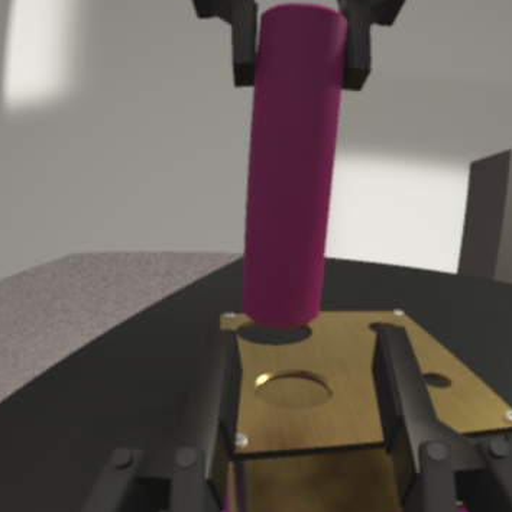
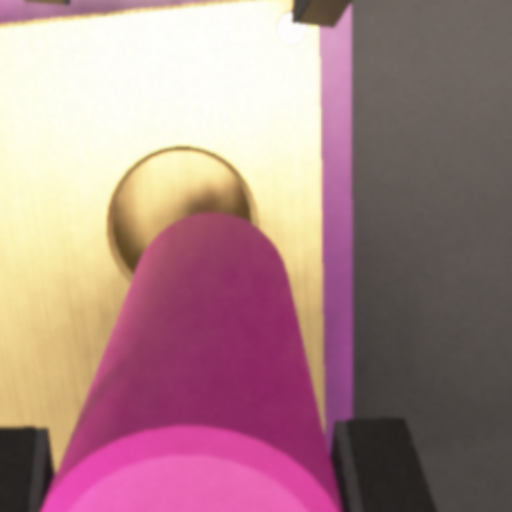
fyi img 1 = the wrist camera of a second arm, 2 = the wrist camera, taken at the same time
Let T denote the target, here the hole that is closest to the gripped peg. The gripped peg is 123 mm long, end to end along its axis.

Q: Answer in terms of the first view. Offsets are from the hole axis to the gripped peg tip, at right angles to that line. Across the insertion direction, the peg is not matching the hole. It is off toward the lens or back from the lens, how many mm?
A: Back from the lens, 5.9 mm.
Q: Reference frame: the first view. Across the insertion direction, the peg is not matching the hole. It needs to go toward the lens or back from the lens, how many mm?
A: Toward the lens, 5.9 mm.
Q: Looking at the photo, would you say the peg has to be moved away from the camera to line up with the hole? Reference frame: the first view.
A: No
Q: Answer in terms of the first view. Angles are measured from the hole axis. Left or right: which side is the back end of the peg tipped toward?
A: Right
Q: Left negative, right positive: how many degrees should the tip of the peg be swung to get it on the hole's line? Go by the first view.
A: 2°
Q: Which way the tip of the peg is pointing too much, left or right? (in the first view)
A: It points too much to the left.
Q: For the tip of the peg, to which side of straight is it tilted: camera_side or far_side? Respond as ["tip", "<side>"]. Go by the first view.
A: ["tip", "far_side"]
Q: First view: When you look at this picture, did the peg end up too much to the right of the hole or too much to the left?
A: left
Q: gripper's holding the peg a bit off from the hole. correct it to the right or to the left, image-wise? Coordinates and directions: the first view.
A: to the right
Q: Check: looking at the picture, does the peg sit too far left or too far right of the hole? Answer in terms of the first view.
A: Too far left
